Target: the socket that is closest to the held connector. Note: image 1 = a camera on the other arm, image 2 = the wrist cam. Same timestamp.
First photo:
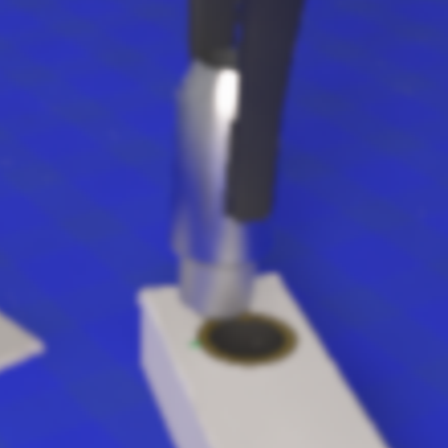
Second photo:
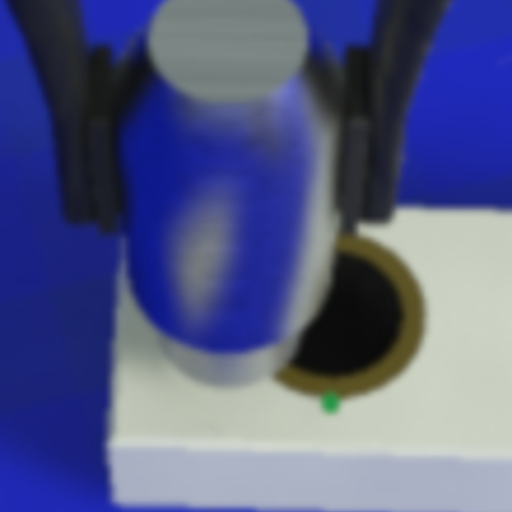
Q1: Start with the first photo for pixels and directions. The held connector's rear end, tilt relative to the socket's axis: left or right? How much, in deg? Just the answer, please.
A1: 3° right
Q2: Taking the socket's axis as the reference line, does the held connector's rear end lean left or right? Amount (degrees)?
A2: 3° right
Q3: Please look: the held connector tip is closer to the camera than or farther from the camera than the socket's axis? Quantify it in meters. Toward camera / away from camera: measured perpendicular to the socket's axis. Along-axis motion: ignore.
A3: 0.0089 m farther
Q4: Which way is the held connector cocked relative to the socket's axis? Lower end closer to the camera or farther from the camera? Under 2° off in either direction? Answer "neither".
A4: neither
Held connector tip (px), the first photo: (214, 307)
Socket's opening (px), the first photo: (246, 338)
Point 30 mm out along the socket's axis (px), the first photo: (251, 190)
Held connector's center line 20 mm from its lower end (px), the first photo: (221, 211)
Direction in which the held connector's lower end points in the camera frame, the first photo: [-0.04, 0.92, 0.39]
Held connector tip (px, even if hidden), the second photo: (228, 334)
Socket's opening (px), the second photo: (332, 313)
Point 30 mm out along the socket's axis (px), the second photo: (346, 161)
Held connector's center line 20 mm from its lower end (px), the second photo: (228, 229)
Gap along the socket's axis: 0.0010 m
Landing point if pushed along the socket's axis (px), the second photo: (228, 338)
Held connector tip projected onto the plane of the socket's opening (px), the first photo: (214, 311)
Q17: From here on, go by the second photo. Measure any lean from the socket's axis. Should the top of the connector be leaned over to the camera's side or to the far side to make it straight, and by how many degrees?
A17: To the camera's side, 3 degrees.
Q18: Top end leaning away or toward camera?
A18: away
